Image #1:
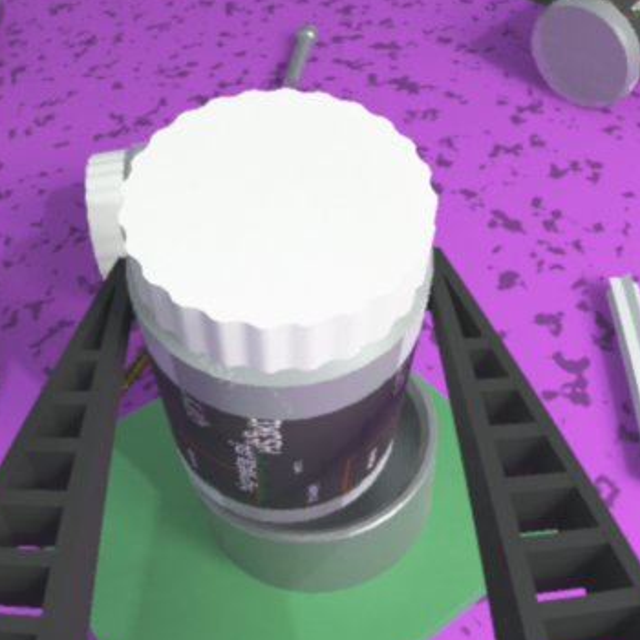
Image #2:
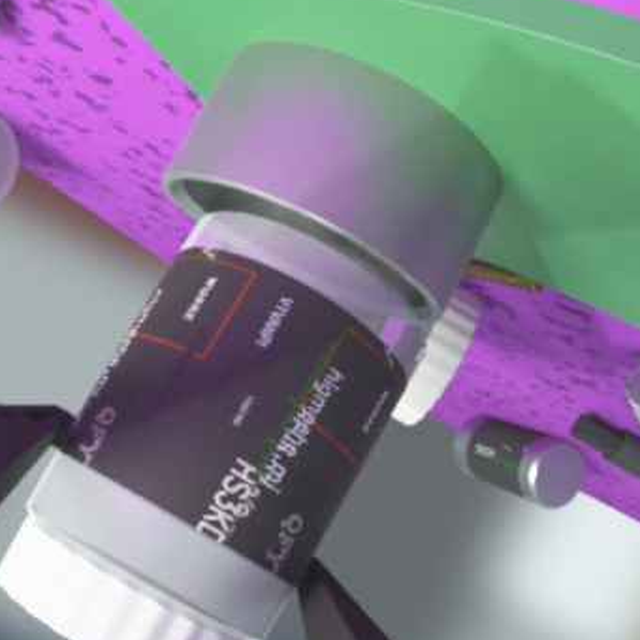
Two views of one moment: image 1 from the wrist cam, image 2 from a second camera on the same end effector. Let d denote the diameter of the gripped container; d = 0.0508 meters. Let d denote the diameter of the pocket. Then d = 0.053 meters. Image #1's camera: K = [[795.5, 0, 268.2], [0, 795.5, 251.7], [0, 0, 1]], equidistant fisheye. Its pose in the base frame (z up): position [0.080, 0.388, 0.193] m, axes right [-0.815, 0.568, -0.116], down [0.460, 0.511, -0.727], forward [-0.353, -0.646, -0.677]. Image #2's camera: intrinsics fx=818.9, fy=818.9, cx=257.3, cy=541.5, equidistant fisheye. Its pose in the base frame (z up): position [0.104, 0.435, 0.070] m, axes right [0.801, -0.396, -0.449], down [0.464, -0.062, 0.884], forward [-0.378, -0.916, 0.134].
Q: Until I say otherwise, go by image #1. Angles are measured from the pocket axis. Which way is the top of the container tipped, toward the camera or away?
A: toward
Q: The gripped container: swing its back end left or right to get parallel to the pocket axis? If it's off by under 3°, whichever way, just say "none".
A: left
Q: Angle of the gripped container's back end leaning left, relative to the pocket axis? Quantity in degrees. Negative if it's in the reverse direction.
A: -4
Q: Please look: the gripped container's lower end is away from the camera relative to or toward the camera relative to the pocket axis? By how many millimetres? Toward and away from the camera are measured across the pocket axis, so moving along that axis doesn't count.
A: toward, 0.2 mm
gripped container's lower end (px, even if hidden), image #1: (284, 421)
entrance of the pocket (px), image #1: (308, 427)
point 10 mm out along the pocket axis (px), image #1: (305, 402)
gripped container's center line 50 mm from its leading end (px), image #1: (280, 299)
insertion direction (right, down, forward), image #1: [0.12, 0.73, 0.68]
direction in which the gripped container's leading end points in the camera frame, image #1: [0.03, 0.62, 0.79]
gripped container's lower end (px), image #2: (314, 284)
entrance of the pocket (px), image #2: (299, 252)
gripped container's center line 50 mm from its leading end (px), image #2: (183, 505)
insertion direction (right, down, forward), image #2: [0.45, -0.88, -0.13]
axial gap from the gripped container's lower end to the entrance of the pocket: 4.3 mm
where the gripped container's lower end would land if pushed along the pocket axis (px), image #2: (324, 264)
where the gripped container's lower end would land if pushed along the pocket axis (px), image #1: (286, 431)
